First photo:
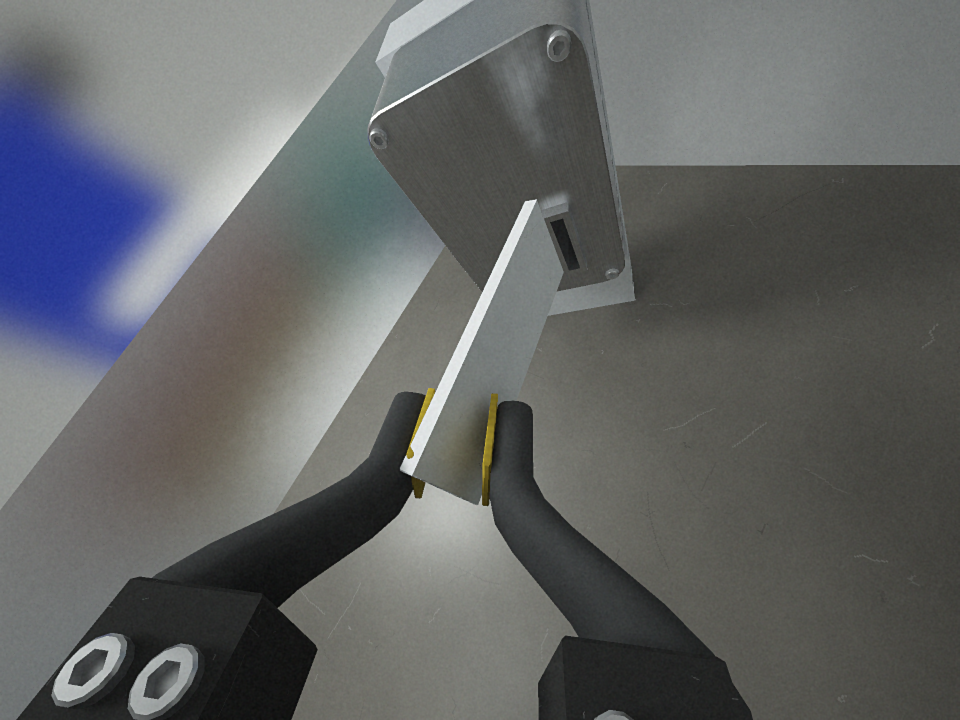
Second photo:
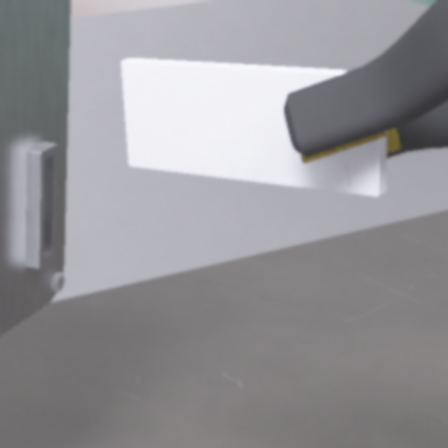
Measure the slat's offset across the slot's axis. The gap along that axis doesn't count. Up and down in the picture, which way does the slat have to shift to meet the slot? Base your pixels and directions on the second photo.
Down

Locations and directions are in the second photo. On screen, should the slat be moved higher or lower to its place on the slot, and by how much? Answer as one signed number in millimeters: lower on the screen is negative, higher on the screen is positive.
-26.4 mm

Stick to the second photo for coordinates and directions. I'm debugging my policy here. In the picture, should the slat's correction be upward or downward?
Downward

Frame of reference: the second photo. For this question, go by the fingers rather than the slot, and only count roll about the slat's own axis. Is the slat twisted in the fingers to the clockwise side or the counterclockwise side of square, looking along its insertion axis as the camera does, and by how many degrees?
the counterclockwise side, 25 degrees

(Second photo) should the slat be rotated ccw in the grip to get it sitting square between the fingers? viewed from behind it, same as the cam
no

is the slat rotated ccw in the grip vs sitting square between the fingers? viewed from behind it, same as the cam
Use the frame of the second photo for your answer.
yes

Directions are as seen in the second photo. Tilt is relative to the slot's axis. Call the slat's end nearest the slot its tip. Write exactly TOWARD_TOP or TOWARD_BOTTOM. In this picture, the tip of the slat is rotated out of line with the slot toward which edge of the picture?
TOWARD_BOTTOM

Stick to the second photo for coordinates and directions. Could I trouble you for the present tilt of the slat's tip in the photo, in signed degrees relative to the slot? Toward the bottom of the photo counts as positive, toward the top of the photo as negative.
+2°

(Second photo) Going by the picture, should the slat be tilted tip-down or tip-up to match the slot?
tip-up

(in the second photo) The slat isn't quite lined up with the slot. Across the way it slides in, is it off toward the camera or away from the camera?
toward

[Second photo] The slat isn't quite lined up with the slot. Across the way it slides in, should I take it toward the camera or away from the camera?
away

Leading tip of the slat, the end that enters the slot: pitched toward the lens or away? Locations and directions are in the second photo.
Away

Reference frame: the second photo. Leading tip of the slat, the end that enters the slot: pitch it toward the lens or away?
Toward the lens

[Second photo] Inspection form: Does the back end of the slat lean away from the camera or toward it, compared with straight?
The back end leans 16° toward the camera.
